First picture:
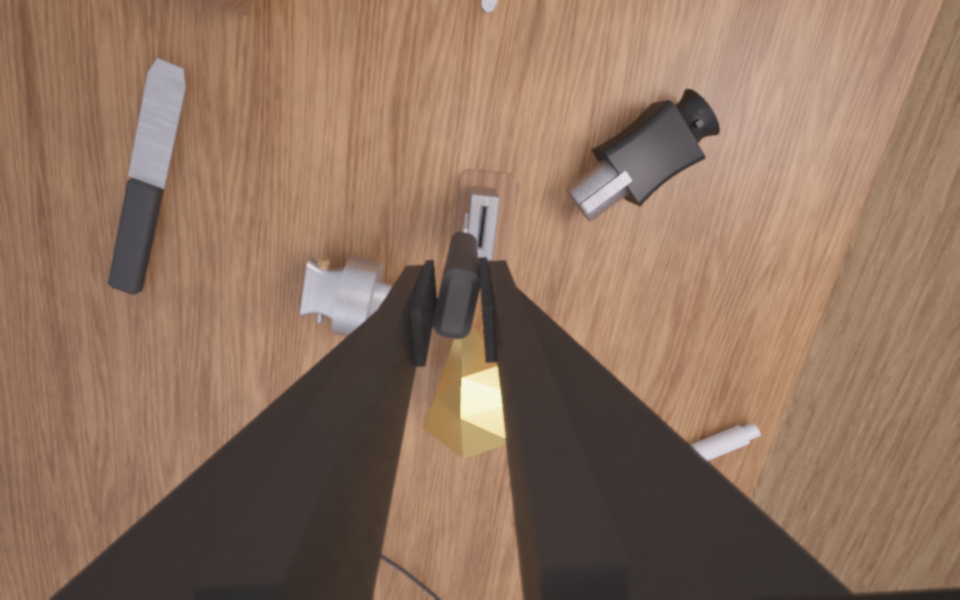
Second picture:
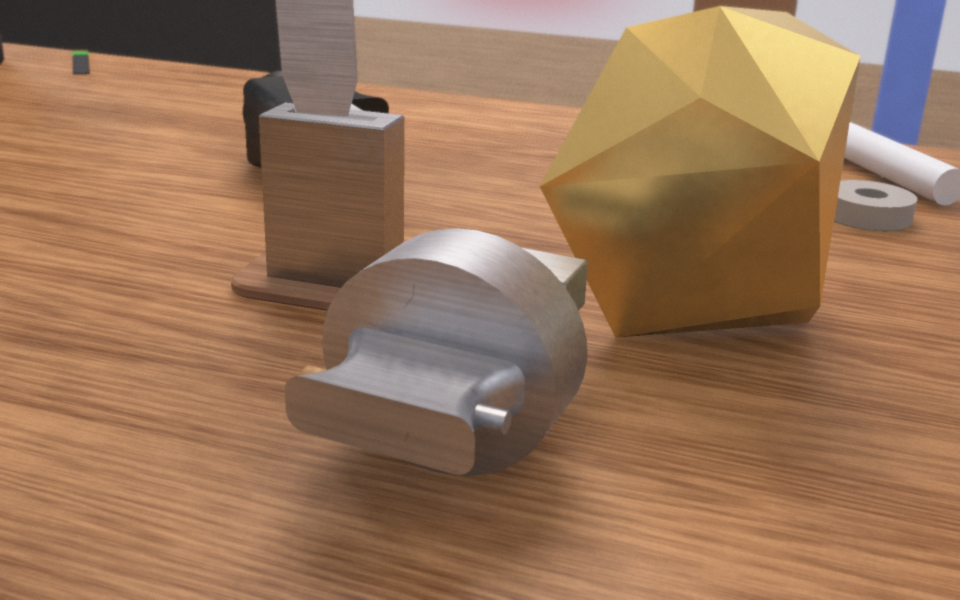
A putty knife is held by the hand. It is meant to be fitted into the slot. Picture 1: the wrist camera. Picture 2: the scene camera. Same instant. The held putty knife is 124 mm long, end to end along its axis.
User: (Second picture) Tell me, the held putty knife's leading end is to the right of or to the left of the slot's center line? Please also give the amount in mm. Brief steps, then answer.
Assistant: Tip at [322, 114], slot at [332, 114]
Gap along the axis ≈ 2.3 mm
Pushed straight in, it lands at [322, 124]
Its miss has a component of 9.9 px to the left
Scale that way ≈ 4.56 px/mm
Offset = 9.9 / 4.56 = 2.2 mm
Final answer: 2.2 mm left

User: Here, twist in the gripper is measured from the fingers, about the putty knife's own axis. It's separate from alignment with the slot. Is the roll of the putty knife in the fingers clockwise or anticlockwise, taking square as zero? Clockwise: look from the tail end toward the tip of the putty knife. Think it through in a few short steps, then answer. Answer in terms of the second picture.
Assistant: Across its tip, its midline runs from [297, 112] to [347, 116]
Square in the fingers, that would run from [294, 113] to [350, 114]
So it's rolled about 15° clockwise
Final answer: clockwise

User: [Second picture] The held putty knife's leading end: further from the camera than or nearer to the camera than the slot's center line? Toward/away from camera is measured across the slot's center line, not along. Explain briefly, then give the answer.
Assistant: Tip at [322, 114], slot at [332, 114]
Gap along the axis ≈ 2.3 mm
Pushed straight in, it lands at [322, 124]
Its miss has a component of 9.8 px nearer to the camera
Scale that way ≈ 1.13 px/mm
Offset = 9.8 / 1.13 = 8.7 mm
Final answer: nearer

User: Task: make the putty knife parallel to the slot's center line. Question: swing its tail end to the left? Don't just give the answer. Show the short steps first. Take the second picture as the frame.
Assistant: Tip at [322, 114]
20 mm back along its center line: [315, 19]
If it were straight, that would be at [319, 19]
The difference has a component of 4.5 px to the left
At about 4.84 px/mm, that's 4.5 / 4.84 = 0.9 mm
Its tail end leans asin(0.9 / 20) = 3° that way, so its tip points to the right
Final answer: no
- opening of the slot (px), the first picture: [482, 228]
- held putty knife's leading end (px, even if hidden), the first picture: [462, 230]
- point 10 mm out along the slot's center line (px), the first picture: [482, 232]
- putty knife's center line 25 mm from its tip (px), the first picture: [462, 238]
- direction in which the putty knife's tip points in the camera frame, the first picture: [-0.02, -0.26, 0.97]
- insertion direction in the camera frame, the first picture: [-0.02, -0.31, 0.95]
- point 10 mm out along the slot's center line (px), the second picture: [331, 70]
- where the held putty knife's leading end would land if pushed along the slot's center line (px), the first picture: [462, 229]

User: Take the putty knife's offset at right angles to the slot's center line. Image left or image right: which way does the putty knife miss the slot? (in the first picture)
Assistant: Image left

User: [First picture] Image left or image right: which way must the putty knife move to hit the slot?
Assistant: Image right
